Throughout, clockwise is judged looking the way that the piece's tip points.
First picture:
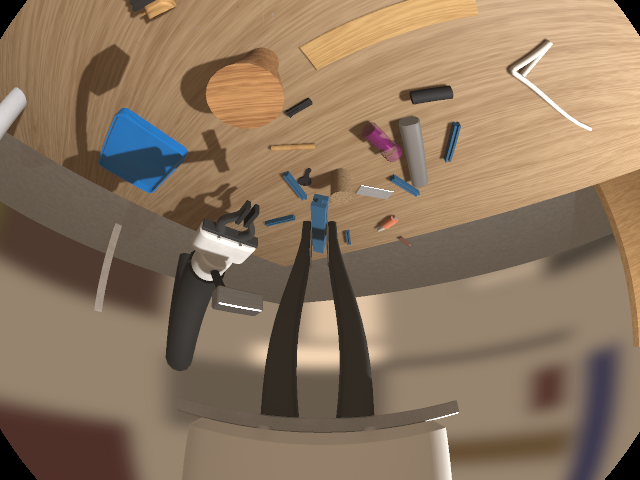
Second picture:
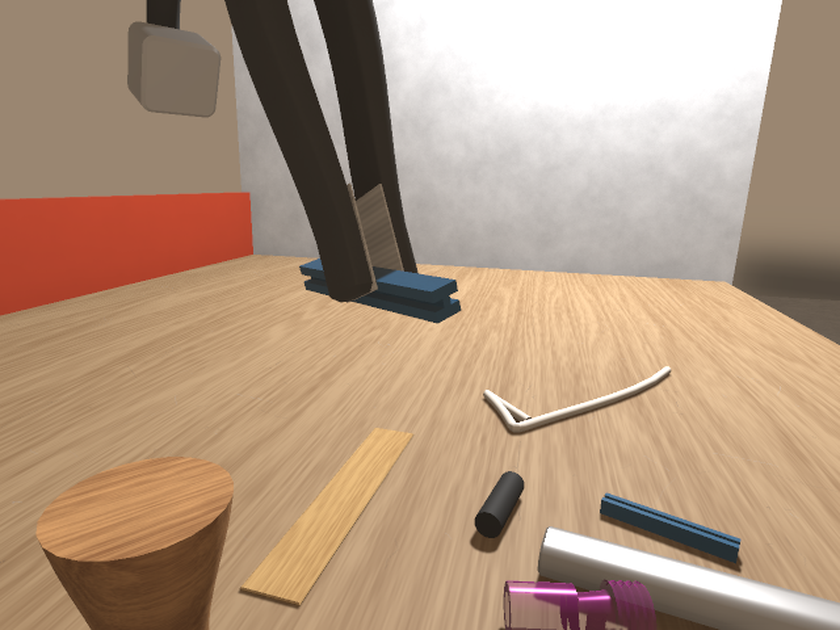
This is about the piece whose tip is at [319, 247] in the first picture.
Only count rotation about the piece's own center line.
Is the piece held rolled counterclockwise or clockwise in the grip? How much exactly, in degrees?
Clockwise, 14°

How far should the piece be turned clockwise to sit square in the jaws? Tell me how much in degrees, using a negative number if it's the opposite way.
-14

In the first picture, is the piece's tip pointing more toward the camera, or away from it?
Away
